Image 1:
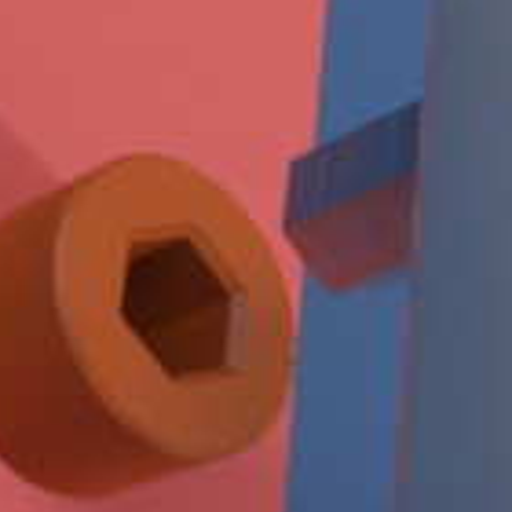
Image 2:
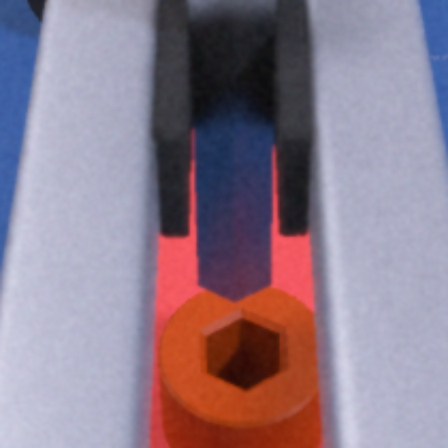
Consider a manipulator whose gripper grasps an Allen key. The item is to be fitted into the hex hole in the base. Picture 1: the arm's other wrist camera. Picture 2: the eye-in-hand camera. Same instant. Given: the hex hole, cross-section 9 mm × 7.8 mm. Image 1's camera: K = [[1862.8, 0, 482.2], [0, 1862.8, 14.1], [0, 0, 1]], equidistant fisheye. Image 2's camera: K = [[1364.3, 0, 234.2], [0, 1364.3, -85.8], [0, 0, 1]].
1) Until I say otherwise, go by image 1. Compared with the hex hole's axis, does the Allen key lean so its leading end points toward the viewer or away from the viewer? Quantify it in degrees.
0°

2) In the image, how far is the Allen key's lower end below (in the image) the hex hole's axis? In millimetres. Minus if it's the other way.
-0.6

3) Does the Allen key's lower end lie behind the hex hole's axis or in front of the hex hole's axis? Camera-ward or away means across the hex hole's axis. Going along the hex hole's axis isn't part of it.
In front

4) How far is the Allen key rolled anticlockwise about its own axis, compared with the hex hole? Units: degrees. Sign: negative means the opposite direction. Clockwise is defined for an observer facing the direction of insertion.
-2

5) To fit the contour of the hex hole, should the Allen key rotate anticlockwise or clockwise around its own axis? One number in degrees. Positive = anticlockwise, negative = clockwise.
+2

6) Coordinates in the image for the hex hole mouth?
[185, 302]

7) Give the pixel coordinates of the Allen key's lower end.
[328, 228]

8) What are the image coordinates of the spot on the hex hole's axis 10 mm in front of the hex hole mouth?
[311, 248]

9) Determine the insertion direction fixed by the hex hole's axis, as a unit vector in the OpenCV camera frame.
[-0.76, 0.38, 0.53]

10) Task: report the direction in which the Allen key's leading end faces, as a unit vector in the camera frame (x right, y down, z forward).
[-0.76, 0.38, 0.53]

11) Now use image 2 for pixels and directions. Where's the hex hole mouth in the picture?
[243, 349]

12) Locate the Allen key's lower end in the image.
[234, 271]

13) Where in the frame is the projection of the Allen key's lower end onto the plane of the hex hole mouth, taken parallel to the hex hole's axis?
[235, 348]

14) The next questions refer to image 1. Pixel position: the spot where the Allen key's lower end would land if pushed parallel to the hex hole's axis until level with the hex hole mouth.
[173, 295]
